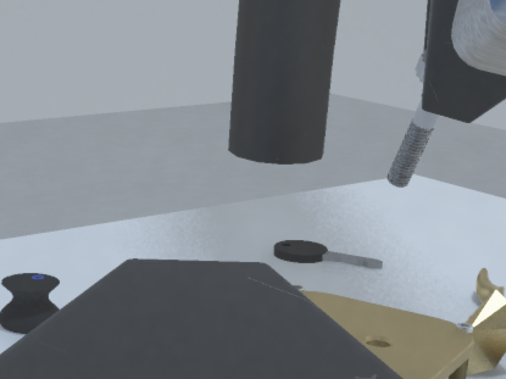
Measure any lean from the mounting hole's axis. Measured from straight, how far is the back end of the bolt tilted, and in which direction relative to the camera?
22°, toward the camera

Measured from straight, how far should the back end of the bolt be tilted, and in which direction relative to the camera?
22°, away from the camera

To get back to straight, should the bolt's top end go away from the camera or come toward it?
Away

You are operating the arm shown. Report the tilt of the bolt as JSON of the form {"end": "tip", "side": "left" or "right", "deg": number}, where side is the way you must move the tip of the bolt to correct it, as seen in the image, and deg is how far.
{"end": "tip", "side": "right", "deg": 15}

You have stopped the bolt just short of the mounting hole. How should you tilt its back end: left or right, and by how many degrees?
Left, 15°
